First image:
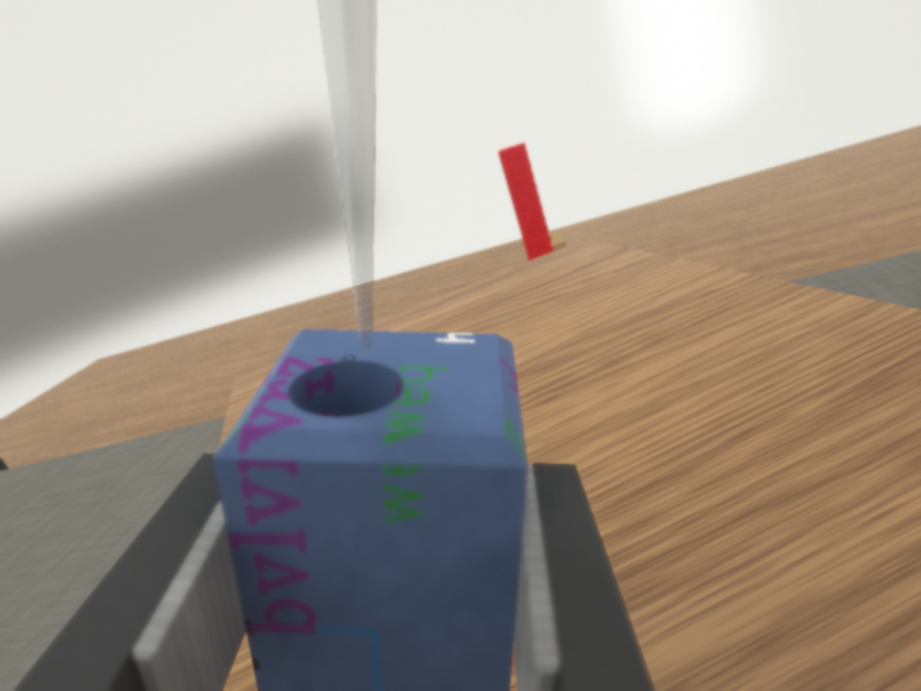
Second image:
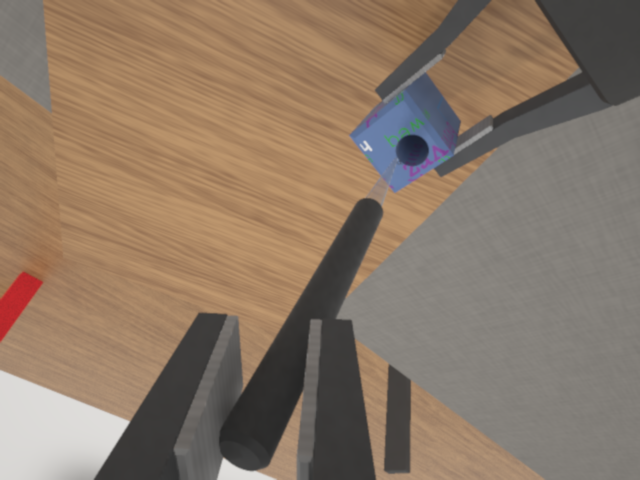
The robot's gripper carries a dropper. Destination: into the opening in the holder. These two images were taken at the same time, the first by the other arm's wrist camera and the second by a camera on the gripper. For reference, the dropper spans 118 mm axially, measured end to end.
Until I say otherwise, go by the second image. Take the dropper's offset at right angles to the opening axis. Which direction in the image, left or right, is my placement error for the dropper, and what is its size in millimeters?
Left, 3.8 mm

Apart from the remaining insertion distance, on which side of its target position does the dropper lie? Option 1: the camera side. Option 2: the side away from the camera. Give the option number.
2

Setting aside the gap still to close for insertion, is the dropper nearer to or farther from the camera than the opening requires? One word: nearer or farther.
farther

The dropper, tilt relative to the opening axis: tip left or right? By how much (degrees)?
0 degrees
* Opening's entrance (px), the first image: [346, 386]
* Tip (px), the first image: [366, 347]
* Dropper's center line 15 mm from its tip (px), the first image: [359, 214]
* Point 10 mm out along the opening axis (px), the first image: [340, 296]
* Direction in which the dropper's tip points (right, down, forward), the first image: [-0.02, 0.90, 0.43]
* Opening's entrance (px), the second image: [412, 150]
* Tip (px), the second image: [396, 159]
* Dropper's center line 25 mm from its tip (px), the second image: [381, 186]
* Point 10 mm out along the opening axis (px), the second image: [407, 160]
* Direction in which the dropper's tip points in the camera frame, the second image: [0.33, -0.51, 0.80]
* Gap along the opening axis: 1.6 mm
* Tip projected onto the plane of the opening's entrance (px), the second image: [396, 157]
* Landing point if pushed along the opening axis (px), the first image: [367, 360]
